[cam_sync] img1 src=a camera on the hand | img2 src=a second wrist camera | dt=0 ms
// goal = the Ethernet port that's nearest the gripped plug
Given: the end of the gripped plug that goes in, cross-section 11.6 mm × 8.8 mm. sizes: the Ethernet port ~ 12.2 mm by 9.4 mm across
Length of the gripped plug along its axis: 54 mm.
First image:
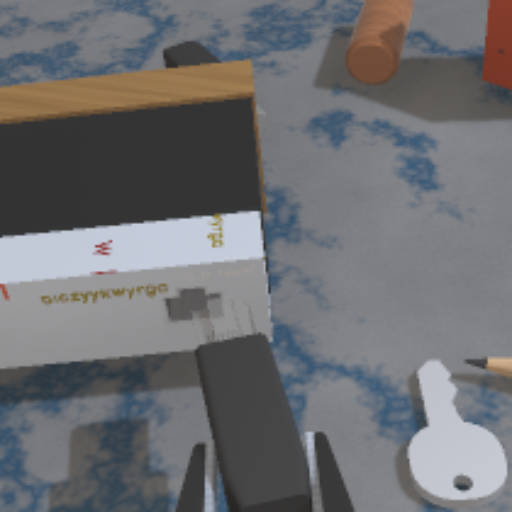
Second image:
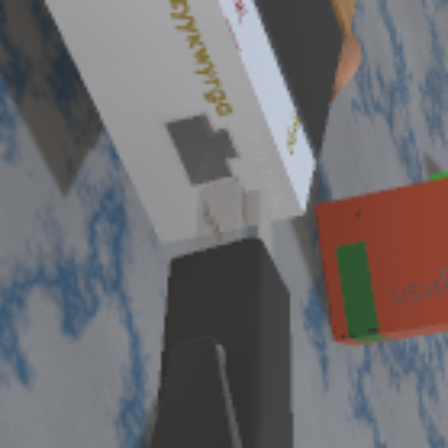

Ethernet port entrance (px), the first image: (194, 307)
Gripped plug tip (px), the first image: (221, 318)
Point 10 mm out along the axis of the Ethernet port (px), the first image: (194, 340)
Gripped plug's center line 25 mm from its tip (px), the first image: (243, 399)
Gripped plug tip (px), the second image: (232, 208)
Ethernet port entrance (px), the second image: (199, 150)
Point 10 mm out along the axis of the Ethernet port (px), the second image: (186, 184)
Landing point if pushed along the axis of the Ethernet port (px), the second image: (242, 175)
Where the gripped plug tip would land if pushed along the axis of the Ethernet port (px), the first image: (220, 287)

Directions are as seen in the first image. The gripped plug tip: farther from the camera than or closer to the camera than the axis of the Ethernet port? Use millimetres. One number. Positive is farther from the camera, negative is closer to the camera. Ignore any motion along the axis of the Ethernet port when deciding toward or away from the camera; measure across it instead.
-5.9

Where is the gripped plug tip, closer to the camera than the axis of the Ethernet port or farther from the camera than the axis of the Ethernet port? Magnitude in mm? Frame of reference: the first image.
5.9 mm closer

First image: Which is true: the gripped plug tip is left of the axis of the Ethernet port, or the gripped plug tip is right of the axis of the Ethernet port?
Right

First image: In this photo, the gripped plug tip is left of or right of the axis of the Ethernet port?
Right

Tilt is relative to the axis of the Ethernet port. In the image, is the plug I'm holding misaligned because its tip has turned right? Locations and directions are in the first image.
No

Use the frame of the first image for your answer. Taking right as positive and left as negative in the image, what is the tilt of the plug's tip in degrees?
-8.2°

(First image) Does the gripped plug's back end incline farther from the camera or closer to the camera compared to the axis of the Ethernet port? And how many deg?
6.6 deg closer
